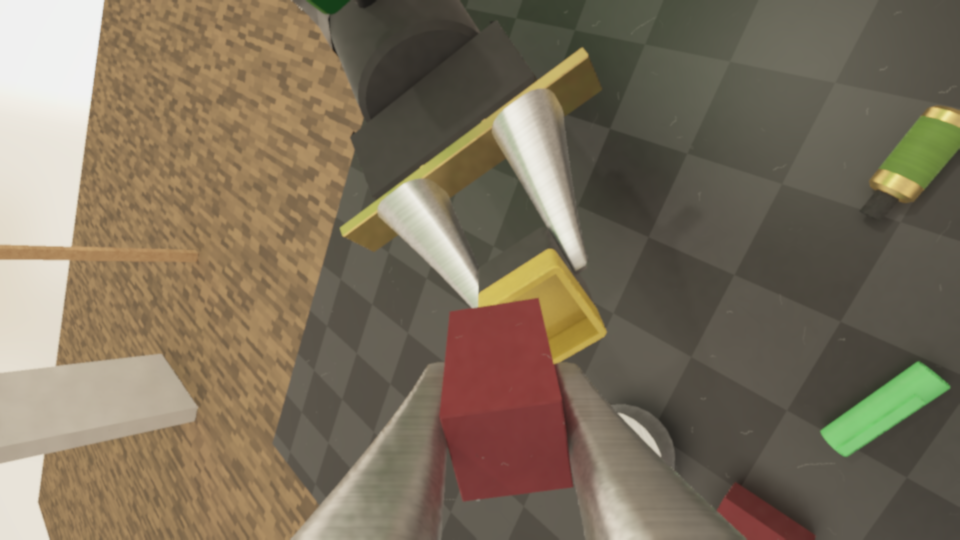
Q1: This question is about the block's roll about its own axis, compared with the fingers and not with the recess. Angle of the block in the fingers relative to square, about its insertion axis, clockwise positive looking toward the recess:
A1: -10.3°

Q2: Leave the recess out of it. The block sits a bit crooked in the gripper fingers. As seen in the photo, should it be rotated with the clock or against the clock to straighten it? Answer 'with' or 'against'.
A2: with

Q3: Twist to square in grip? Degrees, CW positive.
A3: +10.3°

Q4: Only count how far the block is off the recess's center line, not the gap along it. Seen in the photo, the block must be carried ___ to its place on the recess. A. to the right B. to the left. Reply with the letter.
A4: A

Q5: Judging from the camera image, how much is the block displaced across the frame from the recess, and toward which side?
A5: 14 mm toward the left

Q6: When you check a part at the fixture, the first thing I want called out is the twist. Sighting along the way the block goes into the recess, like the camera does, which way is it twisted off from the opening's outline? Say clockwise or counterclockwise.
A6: clockwise

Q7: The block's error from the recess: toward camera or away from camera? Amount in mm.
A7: Toward camera, 13 mm.

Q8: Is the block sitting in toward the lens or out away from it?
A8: in

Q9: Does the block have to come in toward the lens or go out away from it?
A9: out
